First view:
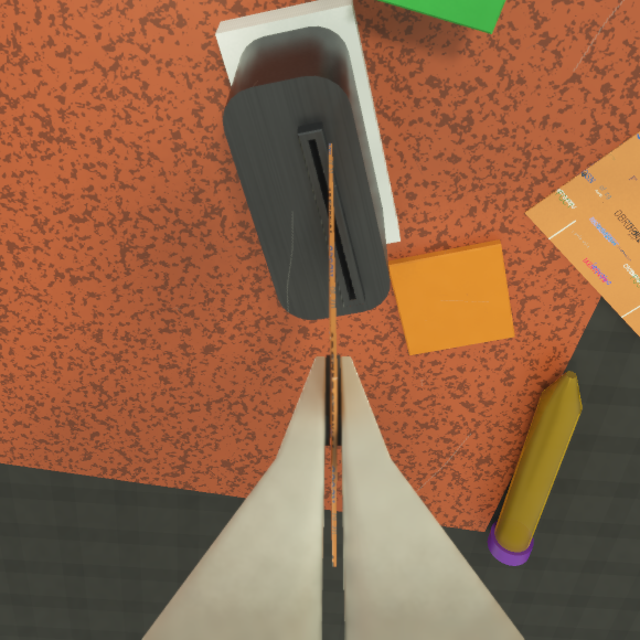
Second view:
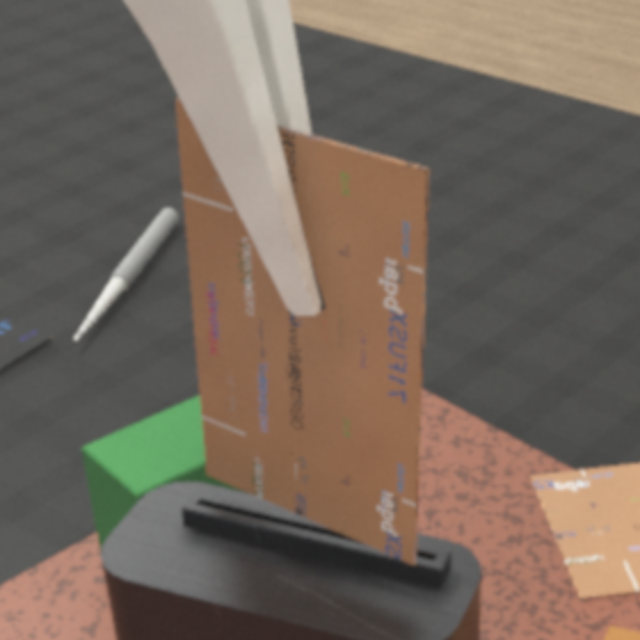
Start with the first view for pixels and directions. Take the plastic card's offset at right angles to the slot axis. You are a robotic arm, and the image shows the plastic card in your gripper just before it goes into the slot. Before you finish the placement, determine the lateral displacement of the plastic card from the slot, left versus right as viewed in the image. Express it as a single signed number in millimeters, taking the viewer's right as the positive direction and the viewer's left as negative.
-1 mm

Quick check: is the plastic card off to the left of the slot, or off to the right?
It's off to the left.

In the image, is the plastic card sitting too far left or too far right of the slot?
Left

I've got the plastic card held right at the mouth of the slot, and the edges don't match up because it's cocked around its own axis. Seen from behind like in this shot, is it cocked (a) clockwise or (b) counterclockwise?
a

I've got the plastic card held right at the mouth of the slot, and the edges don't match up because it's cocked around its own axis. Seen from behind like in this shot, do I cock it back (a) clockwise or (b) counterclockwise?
b

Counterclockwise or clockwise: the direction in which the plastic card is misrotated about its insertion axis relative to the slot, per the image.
clockwise

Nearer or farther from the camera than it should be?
nearer

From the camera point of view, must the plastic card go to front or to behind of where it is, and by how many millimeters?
To behind, 1 mm

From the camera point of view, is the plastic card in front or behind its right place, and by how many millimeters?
In front, 1 mm
